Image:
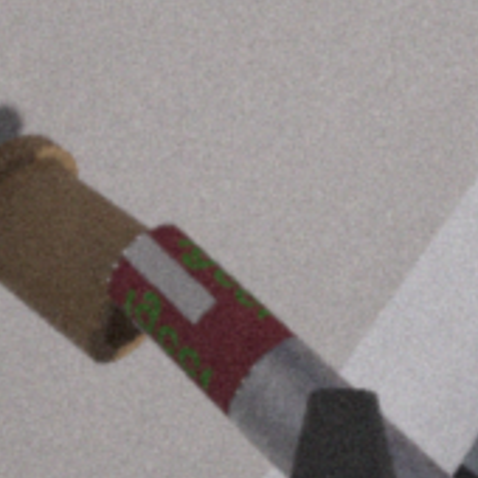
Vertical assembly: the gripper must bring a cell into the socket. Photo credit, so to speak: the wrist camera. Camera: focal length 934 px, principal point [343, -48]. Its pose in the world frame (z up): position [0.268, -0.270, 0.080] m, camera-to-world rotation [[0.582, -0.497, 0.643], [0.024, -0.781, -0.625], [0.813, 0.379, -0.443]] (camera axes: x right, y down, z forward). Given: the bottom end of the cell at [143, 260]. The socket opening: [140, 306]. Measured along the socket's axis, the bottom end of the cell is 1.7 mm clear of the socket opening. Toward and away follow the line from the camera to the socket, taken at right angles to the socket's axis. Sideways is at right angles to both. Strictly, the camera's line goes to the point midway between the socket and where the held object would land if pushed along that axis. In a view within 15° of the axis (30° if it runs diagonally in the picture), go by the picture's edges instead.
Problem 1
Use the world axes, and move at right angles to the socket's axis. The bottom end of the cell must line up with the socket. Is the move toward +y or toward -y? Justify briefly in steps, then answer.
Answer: Move toward the bottom of the picture ≈ 4.2 mm, along [-0.94, -0.35, 0.00]
Move further from the camera ≈ 10.0 mm, along [0.35, -0.94, 0.00]
y: 4.2 × -0.35 + 10.0 × -0.94 = -10.9 mm
So: -y

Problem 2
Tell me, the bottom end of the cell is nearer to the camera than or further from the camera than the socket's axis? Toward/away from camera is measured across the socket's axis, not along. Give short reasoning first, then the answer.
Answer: Tip at [143, 260], socket at [140, 306]
Gap along the axis ≈ 1.7 mm
Pushed straight in, it lands at [132, 252]
Its miss has a component of 38.0 px nearer to the camera
Scale that way ≈ 3.82 px/mm
Offset = 38.0 / 3.82 = 9.9 mm
So: nearer

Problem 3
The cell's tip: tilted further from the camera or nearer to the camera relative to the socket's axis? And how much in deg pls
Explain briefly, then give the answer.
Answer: Tip at [143, 260]
20 mm back along its center line: [266, 379]
If it were straight, that would be at [280, 360]
The difference has a component of 0.4 px nearer to the camera
At about 2.98 px/mm, that's 0.4 / 2.98 = 0.1 mm
Its rear end leans asin(0.1 / 20) = 0° that way
So: 0°

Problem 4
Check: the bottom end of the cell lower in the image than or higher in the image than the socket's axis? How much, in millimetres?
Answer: 4.2 mm higher

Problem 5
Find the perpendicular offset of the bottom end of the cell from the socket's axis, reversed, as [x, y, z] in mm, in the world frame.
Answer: [-0.4, -10.8, 0.0]

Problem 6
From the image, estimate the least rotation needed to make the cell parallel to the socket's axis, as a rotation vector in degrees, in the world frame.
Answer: [-2, 6, 0]

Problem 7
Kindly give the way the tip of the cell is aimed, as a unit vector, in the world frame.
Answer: [0.11, 0.03, -0.99]

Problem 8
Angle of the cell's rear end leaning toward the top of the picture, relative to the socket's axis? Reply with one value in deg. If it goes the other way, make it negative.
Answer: -7

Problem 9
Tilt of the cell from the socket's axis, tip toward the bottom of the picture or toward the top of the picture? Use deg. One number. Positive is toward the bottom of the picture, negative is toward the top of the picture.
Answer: -7
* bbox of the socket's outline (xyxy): [105, 263, 173, 349]
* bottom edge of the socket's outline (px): [110, 348]
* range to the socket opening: 12.4 cm
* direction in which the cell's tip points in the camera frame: [-0.74, -0.46, 0.49]
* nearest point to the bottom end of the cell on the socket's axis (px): [150, 313]
